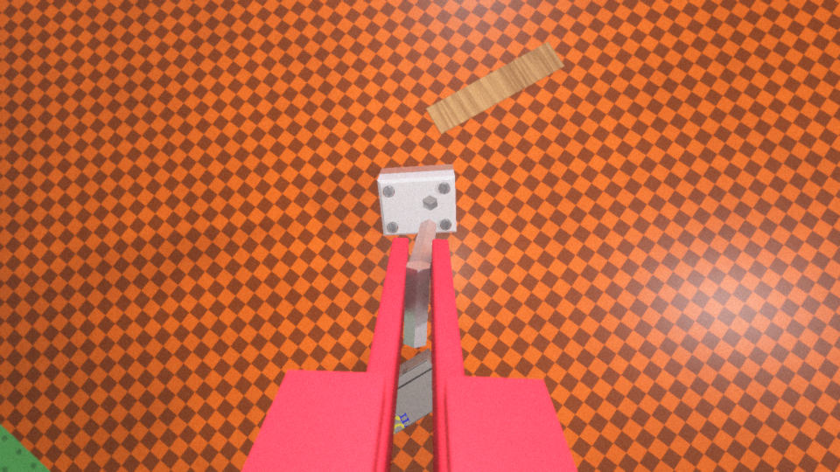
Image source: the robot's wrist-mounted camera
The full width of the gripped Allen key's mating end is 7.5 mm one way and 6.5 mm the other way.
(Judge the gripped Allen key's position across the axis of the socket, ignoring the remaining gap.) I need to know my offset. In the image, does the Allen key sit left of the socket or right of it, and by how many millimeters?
Left of it, 1 mm
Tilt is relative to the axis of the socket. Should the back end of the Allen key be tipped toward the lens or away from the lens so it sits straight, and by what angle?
Away from the lens, 9°
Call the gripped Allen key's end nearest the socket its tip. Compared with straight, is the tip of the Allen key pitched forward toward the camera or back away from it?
The tip is pitched back away from the camera.
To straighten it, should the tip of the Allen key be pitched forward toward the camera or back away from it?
The tip should be pitched forward toward the camera.
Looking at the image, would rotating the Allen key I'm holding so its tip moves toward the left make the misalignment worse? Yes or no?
No
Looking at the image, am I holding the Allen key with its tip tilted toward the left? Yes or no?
No
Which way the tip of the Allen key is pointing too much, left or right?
It points too much to the right.
